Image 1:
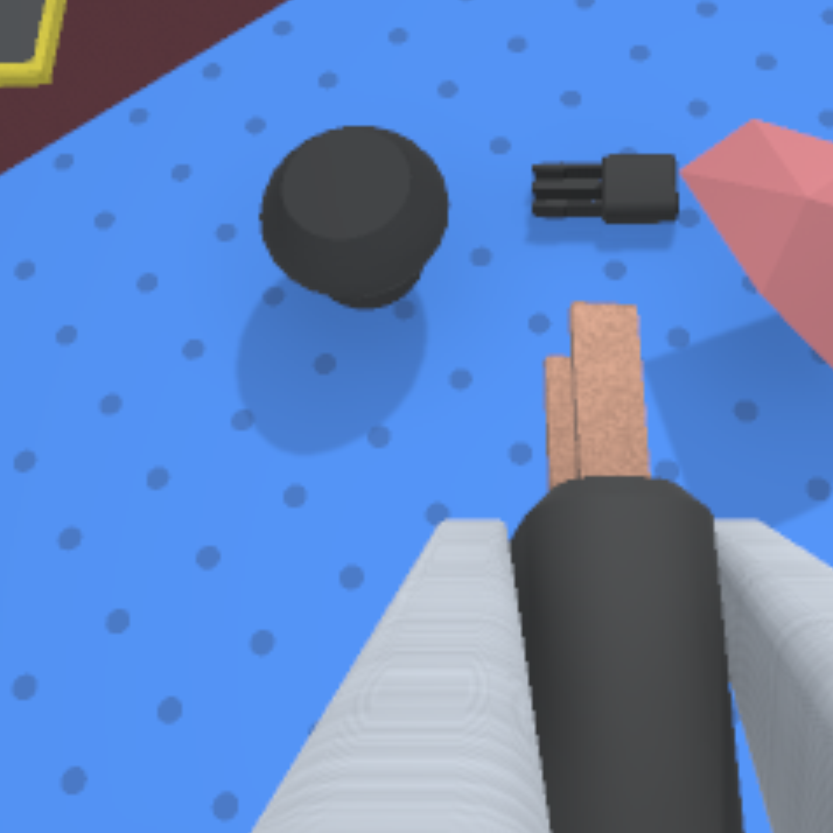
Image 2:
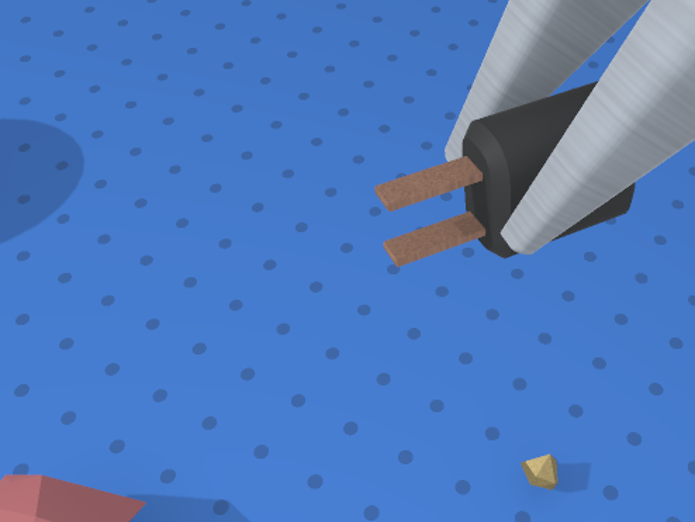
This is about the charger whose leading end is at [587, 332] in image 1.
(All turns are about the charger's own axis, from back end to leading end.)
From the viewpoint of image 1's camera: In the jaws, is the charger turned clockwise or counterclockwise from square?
Clockwise
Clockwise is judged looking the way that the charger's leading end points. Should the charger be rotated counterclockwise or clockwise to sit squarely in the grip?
Counterclockwise
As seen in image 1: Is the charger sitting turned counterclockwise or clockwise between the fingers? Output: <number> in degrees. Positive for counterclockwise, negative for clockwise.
-7
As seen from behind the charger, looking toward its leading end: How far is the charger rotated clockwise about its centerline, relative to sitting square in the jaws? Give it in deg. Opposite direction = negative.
7
